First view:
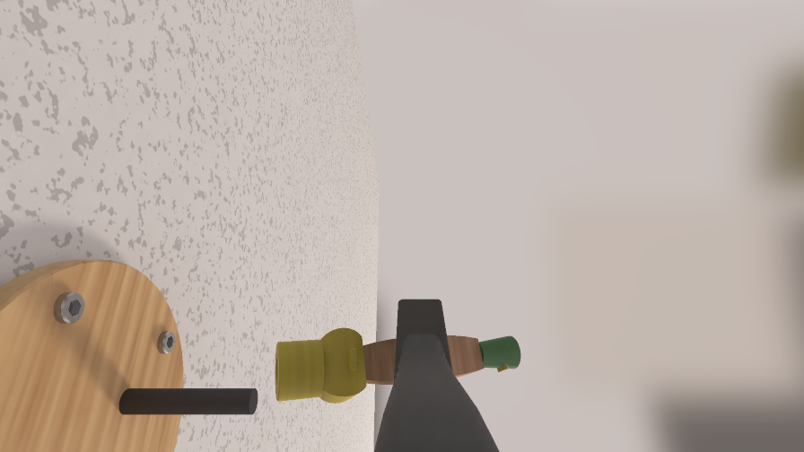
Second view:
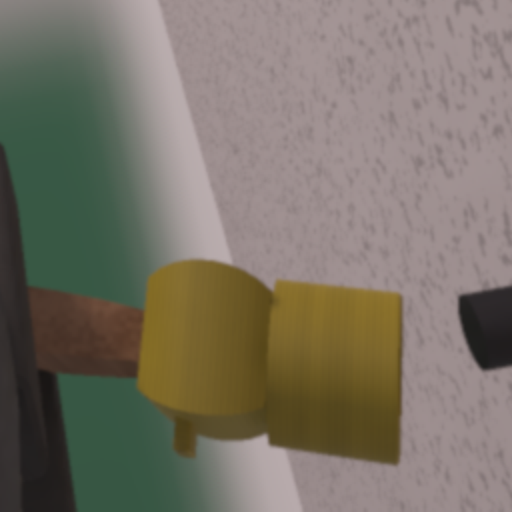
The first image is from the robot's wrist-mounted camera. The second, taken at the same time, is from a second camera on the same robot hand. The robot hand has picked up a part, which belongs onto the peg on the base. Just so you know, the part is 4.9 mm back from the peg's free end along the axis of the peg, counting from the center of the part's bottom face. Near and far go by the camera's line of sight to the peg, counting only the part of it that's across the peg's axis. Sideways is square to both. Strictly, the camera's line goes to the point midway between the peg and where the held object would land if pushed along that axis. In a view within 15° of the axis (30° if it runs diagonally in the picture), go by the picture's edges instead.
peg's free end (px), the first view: [253, 401]
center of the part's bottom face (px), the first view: [276, 371]
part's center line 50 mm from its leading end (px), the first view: [467, 355]
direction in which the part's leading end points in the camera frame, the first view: [-0.94, -0.03, -0.34]
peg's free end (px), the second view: [472, 332]
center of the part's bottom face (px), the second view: [401, 378]
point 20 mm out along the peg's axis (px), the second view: [213, 380]
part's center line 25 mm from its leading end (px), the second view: [96, 337]
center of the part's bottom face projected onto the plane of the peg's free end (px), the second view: [462, 366]
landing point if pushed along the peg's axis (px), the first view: [256, 371]

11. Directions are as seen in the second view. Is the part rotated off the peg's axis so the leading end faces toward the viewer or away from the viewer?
toward

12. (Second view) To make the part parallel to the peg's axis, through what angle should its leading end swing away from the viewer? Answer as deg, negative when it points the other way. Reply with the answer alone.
10.9

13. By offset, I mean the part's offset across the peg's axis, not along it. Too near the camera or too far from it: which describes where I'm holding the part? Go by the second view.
Too far from it.

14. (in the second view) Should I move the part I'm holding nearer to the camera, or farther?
I should move it nearer.

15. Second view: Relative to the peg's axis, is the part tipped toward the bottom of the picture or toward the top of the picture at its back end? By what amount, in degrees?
up, 17.8 deg

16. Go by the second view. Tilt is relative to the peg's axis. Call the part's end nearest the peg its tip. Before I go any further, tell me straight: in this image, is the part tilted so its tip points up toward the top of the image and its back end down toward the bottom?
No
